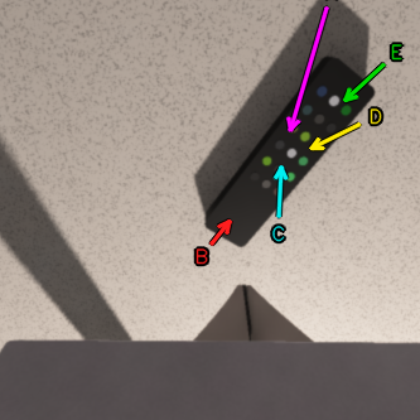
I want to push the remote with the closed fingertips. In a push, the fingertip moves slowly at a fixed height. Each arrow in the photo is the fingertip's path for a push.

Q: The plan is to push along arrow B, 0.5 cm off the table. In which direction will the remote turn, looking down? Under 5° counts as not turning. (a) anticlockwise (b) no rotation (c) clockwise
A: b
